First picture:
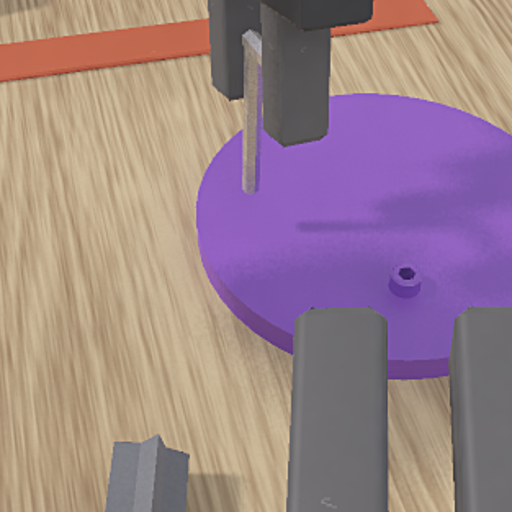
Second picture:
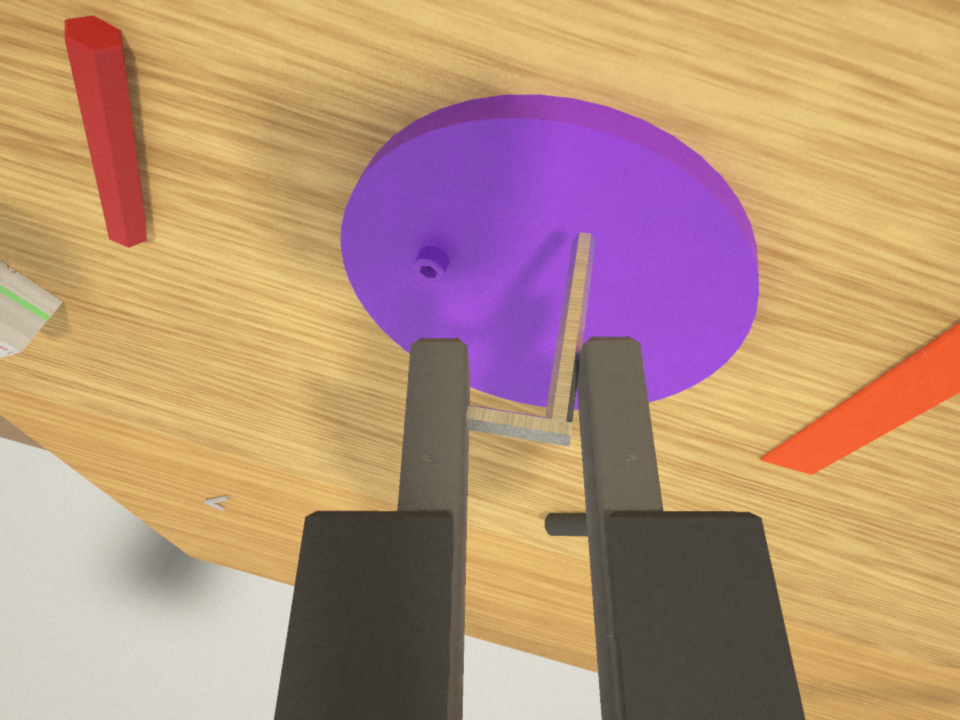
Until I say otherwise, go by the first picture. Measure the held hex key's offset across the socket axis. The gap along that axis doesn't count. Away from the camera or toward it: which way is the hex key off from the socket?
away
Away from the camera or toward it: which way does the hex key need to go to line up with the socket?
toward
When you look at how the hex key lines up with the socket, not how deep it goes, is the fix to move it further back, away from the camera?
No
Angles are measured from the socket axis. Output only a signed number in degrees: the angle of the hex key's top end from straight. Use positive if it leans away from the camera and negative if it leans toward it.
4
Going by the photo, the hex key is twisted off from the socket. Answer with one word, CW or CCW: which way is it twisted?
CW
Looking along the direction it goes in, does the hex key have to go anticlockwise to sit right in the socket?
Yes
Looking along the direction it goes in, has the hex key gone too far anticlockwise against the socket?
No
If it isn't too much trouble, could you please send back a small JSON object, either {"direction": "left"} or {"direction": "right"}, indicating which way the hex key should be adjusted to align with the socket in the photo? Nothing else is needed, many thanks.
{"direction": "right"}
